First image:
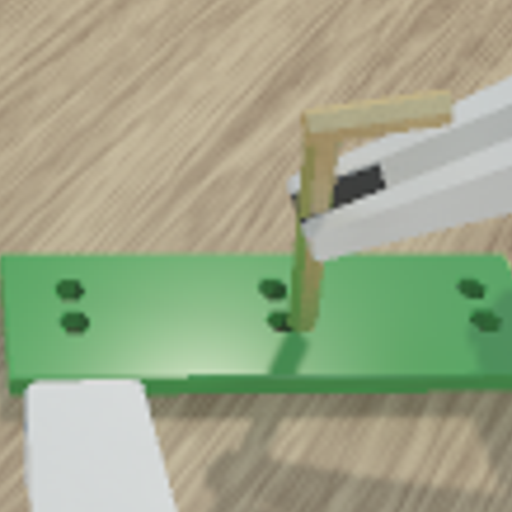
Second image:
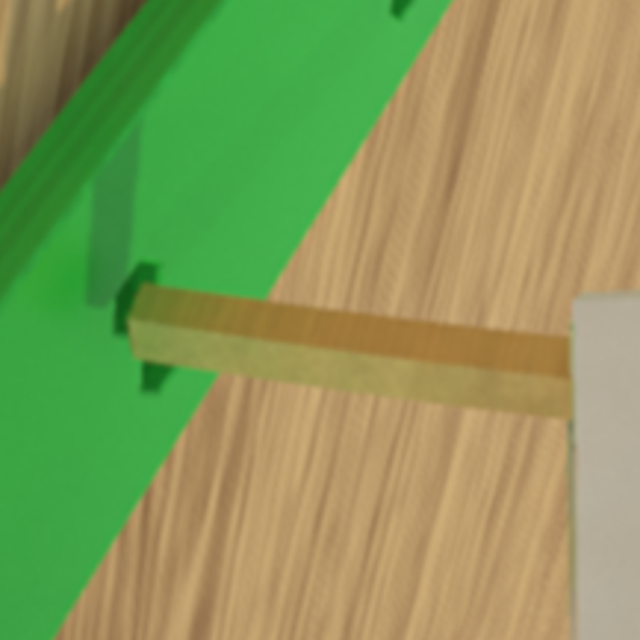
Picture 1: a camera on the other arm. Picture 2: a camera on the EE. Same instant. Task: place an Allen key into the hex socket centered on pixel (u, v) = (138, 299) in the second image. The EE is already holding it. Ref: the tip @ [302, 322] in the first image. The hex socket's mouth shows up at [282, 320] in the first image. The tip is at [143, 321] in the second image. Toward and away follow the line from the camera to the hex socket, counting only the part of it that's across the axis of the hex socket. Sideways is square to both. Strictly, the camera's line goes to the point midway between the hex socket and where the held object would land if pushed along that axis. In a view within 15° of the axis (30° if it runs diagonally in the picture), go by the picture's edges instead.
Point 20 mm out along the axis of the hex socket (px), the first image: [302, 259]
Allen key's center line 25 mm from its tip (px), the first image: [309, 256]
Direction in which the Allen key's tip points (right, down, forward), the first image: [0.15, 0.58, 0.80]
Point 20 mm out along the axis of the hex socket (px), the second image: [349, 388]
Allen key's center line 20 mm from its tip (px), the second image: [380, 355]
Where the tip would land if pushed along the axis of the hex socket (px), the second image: [108, 305]
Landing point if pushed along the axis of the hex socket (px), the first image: [298, 332]
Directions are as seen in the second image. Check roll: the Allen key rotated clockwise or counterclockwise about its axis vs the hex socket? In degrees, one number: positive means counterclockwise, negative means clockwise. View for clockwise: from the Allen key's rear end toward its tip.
0
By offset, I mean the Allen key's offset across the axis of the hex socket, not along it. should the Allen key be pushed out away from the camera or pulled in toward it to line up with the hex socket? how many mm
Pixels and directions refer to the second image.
pushed out away from the camera, 4.6 mm
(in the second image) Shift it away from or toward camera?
Away
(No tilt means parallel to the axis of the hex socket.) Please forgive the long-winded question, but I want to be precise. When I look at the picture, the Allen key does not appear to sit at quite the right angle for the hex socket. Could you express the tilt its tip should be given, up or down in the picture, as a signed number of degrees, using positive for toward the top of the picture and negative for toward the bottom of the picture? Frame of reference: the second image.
+13°
